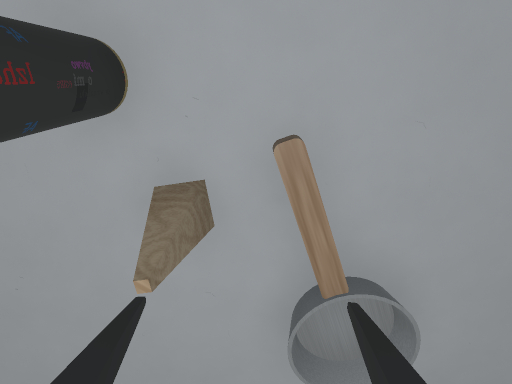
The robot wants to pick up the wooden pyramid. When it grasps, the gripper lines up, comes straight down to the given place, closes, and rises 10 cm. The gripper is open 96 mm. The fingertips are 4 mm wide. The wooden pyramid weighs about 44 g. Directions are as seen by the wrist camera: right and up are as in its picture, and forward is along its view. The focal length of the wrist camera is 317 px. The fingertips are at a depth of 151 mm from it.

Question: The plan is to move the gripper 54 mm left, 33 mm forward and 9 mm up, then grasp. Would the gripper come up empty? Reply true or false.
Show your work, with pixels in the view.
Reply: Open fingertips: [73, 264] and [239, 269]
Their height above the table: 81 mm
Way in: clear.
The fingers overlap it by 23 mm from their tips.
Width at the pads: 15 mm
Once gripped, the pads press on it about 15° from head-on.
Weight: about 44 g
Center of mass: [176, 223], 4 mm horizontally from the middle of where it's gripped
The pads can hold that.
Answer: false
